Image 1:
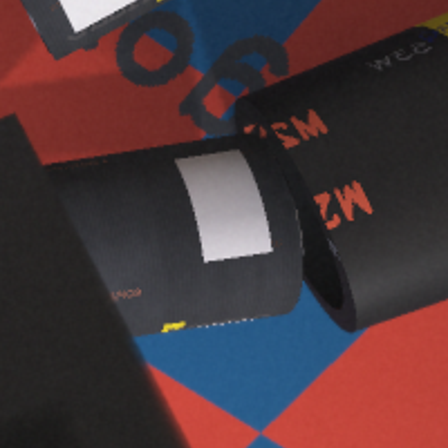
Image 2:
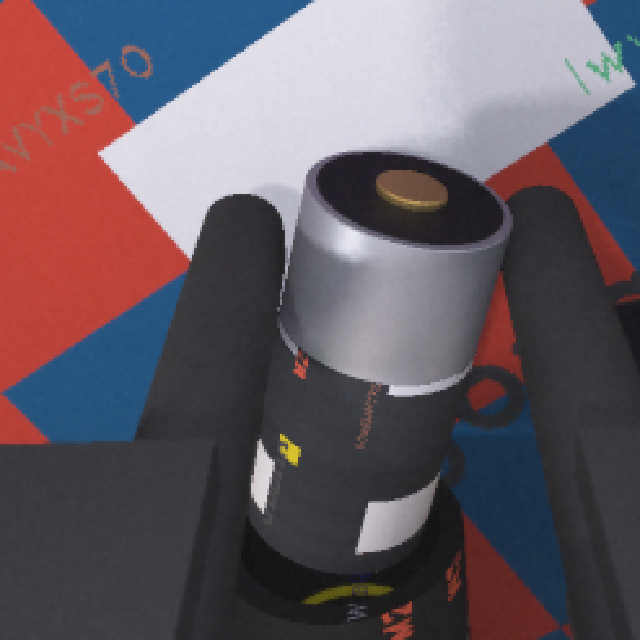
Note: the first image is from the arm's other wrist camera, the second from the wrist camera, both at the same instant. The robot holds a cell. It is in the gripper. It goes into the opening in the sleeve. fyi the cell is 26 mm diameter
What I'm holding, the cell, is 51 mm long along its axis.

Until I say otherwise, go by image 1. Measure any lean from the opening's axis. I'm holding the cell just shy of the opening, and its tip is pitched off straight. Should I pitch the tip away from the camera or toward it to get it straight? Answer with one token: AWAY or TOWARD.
TOWARD
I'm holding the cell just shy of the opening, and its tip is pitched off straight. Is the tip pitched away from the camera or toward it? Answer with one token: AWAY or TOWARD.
AWAY
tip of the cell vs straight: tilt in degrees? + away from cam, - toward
+10.8°
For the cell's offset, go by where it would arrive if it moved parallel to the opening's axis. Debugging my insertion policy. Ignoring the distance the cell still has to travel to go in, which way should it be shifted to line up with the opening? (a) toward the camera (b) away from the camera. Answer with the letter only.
a
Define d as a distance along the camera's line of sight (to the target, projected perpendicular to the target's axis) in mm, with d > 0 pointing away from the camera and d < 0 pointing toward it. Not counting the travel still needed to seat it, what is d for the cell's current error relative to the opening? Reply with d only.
1.0
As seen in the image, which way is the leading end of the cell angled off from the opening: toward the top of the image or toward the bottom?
bottom
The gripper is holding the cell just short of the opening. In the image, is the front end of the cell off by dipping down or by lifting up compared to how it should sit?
down
